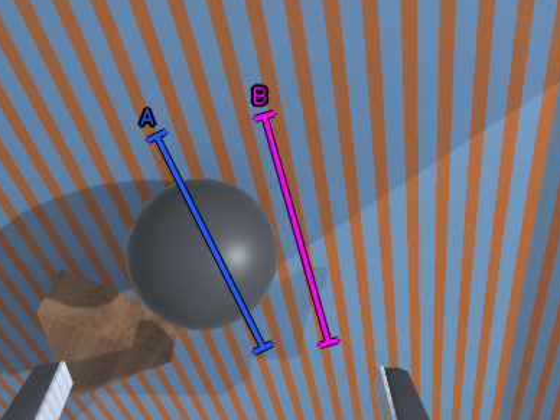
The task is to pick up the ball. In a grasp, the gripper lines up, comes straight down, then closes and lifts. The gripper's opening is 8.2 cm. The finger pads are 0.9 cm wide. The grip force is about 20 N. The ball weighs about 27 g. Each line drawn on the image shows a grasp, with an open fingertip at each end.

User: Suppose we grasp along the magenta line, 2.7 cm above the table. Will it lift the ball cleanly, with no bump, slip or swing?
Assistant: No
